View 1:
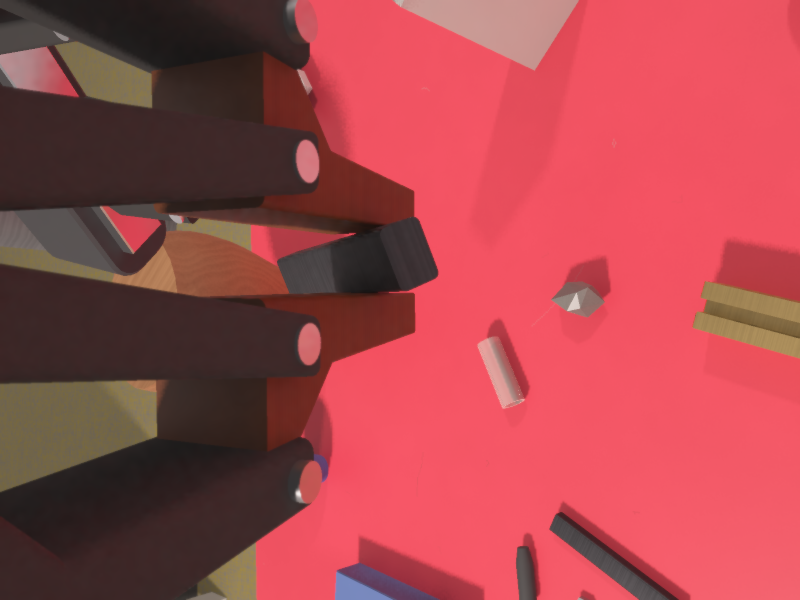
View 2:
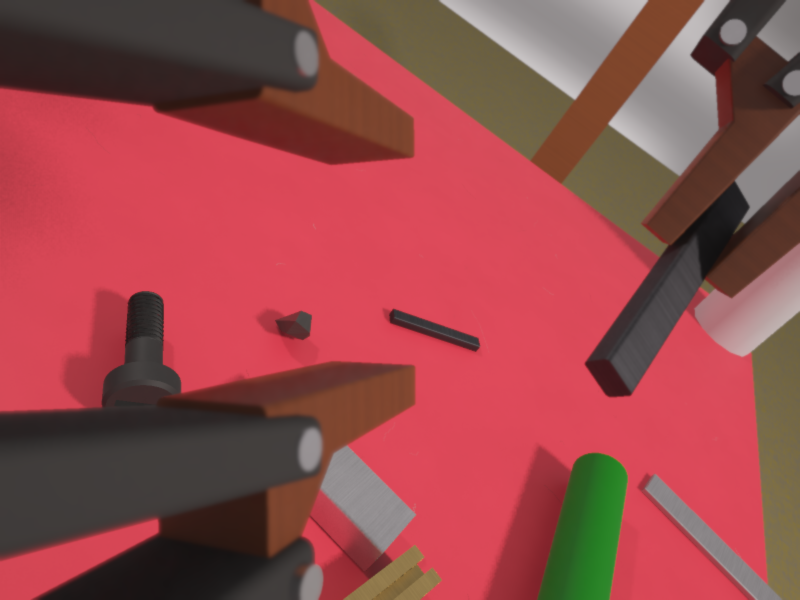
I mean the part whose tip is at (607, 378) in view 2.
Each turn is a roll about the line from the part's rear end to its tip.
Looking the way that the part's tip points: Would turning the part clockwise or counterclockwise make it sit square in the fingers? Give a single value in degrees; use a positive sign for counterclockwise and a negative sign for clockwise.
-22
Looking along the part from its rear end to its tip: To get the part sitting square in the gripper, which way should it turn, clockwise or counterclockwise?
clockwise
